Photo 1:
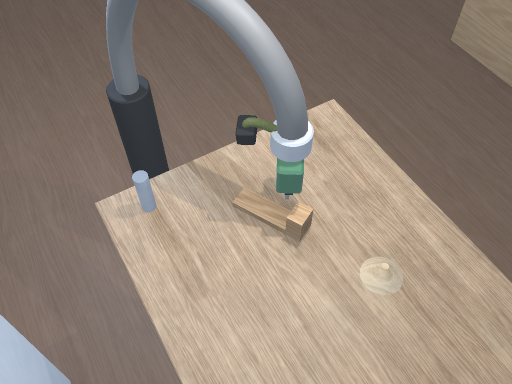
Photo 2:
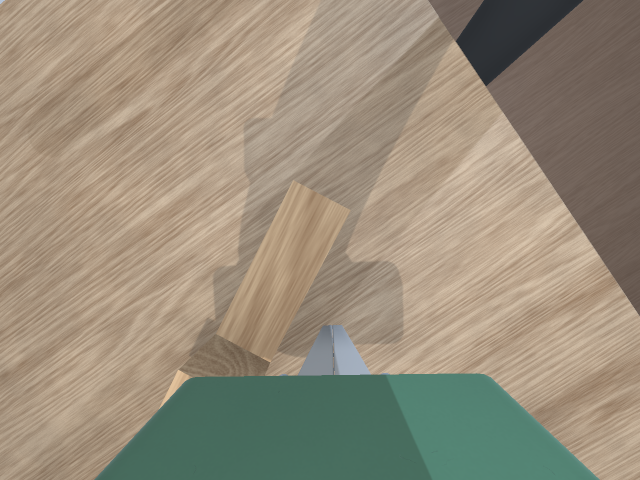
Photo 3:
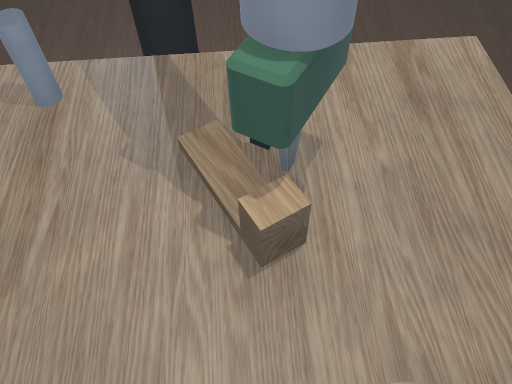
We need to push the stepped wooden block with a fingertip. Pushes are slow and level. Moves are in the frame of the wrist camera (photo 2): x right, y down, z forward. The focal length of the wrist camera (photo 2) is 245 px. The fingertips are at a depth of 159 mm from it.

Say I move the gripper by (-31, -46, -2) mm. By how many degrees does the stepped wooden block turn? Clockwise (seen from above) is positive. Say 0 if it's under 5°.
-26

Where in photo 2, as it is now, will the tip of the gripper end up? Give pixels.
(283, 259)

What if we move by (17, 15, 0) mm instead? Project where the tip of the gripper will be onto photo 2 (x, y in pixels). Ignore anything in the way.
(358, 351)

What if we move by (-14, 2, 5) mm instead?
(310, 329)
